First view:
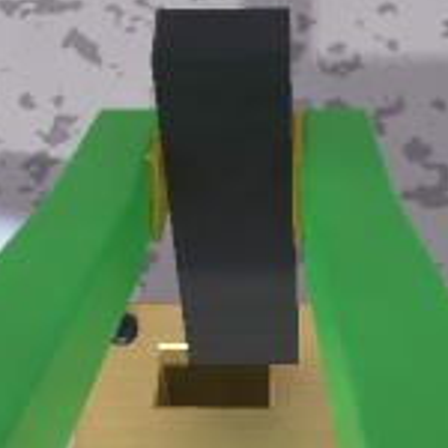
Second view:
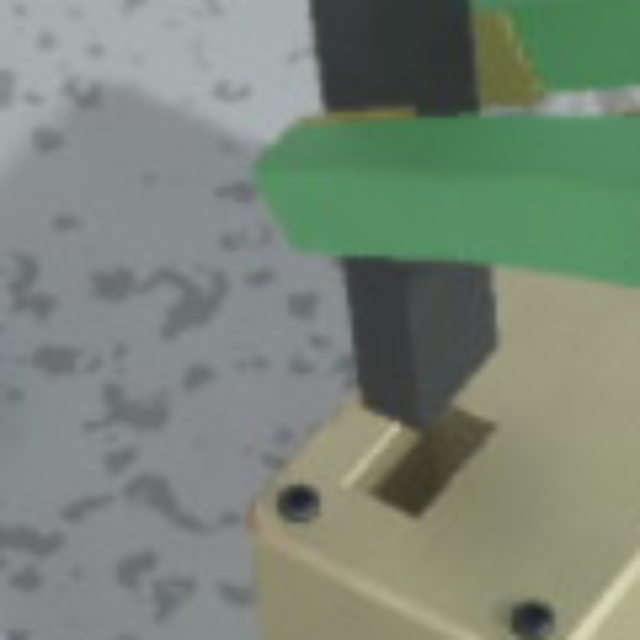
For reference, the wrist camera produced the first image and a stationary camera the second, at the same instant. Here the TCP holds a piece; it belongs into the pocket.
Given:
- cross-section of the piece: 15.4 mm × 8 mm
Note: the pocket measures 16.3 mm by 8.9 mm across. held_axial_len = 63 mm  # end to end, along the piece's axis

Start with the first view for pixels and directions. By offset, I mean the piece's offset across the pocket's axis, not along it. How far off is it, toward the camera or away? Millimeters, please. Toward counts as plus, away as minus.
-1.3 mm

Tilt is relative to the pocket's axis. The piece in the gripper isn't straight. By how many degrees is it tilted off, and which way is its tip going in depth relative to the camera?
3°, tip toward the camera

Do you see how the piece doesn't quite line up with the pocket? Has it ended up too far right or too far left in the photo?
It's ended up too far right.
